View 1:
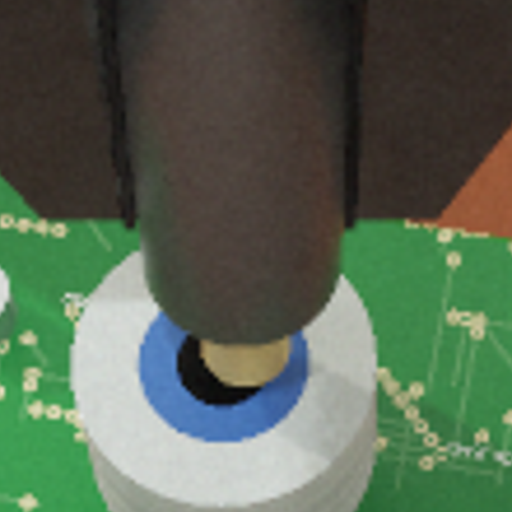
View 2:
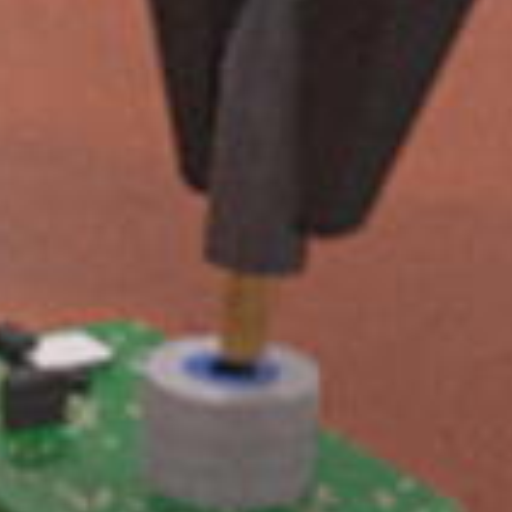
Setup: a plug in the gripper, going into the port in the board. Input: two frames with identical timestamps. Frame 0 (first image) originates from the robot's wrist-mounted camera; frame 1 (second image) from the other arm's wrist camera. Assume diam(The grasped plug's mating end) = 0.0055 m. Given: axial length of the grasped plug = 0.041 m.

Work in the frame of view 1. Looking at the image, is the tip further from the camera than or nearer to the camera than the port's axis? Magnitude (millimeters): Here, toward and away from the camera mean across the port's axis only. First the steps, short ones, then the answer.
View 1: tip at x=246, y=354, port at x=223, y=363
View 2: tip at x=241, y=357, port at x=231, y=369
Let g be the gap along the axis, d the offset away from view 1's camera, and s the offset to the right in view 1
s ≈ 1.5 mm
In view 1 it looks 0.4 mm out along the axis: 0.44 g + 0.9 d - 0.01 s = 0.4
In view 2 it looks 1.3 mm out along the axis: 0.93 g + 0.29 d - 0.21 s = 1.3
Solving: g = 1.9 mm, d = -0.5 mm
=> Nearer, 0.5 mm
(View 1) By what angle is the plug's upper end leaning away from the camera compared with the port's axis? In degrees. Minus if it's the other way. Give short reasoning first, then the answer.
If it were straight, the plug would be seen about 26° from end-on
It's seen about 30° from end-on
Its upper end leans 30 - 26 = 4° further from the camera, so its tip points nearer to the camera
=> +4
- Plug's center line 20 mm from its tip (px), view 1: x=238, y=168
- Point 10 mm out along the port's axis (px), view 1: x=214, y=287
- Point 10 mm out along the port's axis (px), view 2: x=238, y=282
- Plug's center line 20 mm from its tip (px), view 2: x=264, y=180
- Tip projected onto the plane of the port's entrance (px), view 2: x=240, y=374
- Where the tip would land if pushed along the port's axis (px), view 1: x=247, y=367
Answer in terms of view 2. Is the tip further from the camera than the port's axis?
No
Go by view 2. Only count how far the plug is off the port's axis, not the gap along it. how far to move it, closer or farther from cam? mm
farther, 1.3 mm
